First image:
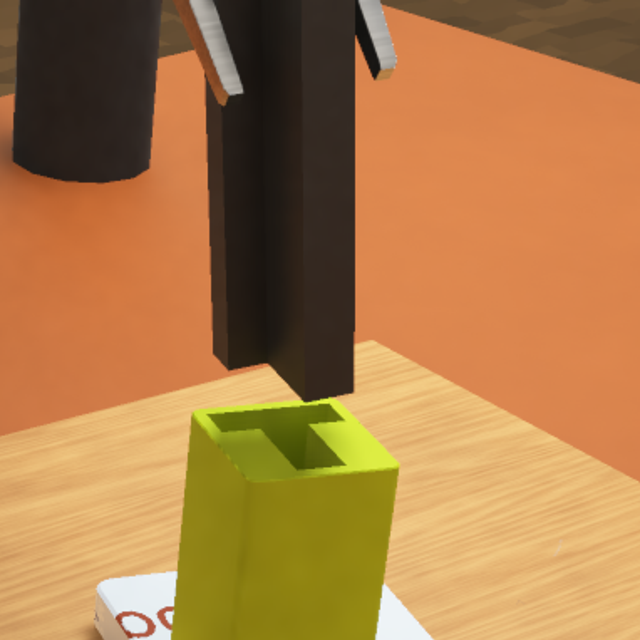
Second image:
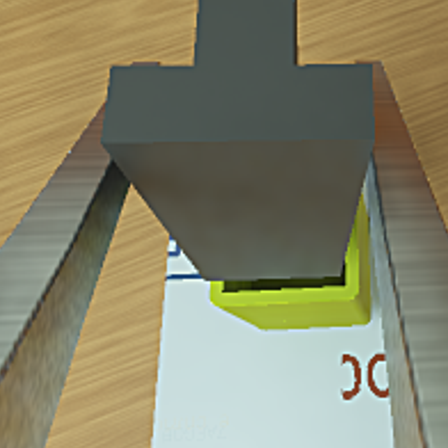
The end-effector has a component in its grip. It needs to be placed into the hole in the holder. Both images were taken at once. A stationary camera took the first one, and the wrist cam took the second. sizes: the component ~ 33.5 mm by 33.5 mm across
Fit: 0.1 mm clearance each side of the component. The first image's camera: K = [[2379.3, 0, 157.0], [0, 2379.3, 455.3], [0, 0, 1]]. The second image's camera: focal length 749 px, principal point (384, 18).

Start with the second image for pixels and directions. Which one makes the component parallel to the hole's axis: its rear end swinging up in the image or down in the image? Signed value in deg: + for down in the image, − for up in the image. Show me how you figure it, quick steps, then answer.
Tip at (274, 211)
50 mm back along its center line: (265, 151)
If it were straight, that would be at (234, 153)
The difference has a component of 2.0 px up in the image
At about 4.86 px/mm, that's 2.0 / 4.86 = 0.4 mm
Its rear end leans asin(0.4 / 50) = 0° that way
=> 0
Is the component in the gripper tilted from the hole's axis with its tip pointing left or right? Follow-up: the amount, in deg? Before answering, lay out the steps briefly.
Tip at (274, 211)
50 mm back along its center line: (265, 151)
If it were straight, that would be at (234, 153)
The difference has a component of 30.7 px right
At about 4.97 px/mm, that's 30.7 / 4.97 = 6.2 mm
Its rear end leans asin(6.2 / 50) = 7° that way, so its tip points left
=> 7 degrees left
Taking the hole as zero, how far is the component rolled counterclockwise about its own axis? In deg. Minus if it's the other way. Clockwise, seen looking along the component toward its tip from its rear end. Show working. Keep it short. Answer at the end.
Across its tip, its midline runs from (208, 213) to (339, 209)
Matched to the hole, that would run from (208, 213) to (339, 209)
So it's rolled about 0°
=> 0
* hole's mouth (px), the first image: (294, 437)
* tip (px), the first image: (302, 368)
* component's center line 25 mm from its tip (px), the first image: (301, 275)
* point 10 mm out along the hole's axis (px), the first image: (298, 401)
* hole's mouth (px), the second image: (285, 226)
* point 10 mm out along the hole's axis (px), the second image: (279, 218)
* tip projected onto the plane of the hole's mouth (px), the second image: (285, 226)
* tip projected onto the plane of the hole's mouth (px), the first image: (294, 437)
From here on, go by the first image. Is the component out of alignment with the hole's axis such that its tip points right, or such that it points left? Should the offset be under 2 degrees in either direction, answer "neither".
right
